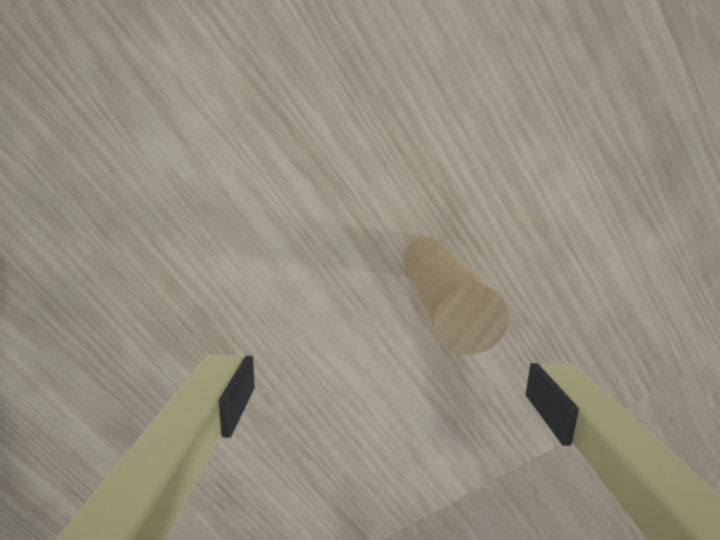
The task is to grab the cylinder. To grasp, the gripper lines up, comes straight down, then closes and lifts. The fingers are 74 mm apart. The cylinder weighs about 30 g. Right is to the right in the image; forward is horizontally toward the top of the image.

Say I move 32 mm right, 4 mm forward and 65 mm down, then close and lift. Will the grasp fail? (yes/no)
no
